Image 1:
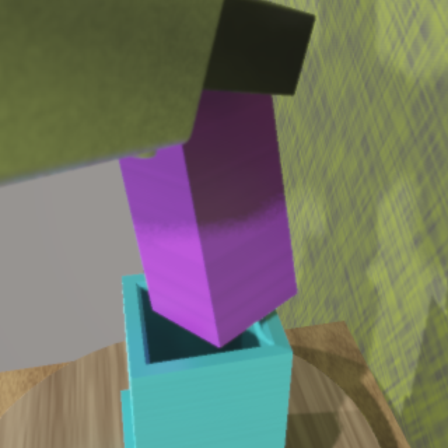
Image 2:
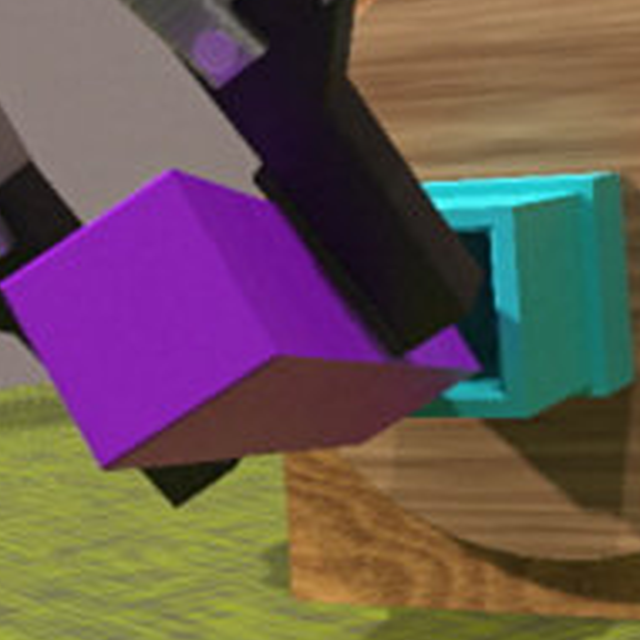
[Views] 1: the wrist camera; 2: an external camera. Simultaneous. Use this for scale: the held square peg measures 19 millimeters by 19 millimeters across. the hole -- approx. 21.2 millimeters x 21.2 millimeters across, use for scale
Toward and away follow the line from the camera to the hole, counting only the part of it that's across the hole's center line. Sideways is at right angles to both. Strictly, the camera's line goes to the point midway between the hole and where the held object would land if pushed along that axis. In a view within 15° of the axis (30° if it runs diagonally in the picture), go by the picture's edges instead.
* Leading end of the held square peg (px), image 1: (225, 303)
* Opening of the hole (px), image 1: (201, 311)
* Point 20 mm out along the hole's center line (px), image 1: (201, 223)
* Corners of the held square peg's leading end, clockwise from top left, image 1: (153, 311), (229, 265), (297, 295), (220, 349)
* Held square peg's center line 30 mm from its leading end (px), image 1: (198, 151)
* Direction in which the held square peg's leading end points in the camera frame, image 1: [0.11, 0.92, 0.37]
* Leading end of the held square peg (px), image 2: (383, 346)
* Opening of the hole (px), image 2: (417, 313)
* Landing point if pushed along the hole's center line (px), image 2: (394, 342)
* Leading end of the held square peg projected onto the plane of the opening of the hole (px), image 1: (225, 321)
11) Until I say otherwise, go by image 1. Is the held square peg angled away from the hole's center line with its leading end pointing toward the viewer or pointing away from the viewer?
Toward
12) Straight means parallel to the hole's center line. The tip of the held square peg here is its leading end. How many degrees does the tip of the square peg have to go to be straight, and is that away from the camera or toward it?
7°, away from the camera
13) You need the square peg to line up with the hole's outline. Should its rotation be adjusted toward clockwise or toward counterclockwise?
It should be adjusted toward clockwise.
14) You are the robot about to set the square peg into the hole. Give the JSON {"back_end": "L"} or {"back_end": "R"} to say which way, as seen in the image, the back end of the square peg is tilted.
{"back_end": "L"}
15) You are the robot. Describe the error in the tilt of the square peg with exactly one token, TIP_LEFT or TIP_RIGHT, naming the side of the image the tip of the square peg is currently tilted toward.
TIP_RIGHT
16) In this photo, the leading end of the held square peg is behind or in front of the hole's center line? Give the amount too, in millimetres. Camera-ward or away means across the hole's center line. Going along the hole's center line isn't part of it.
In front, 3 mm
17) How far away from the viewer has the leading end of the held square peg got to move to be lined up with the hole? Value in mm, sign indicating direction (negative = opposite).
3
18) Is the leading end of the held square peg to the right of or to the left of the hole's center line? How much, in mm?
Right, 4 mm
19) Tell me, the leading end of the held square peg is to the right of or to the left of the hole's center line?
Right
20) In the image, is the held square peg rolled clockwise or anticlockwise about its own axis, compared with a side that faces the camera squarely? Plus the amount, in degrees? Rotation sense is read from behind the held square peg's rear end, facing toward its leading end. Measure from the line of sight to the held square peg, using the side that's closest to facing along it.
Anticlockwise, 36 degrees
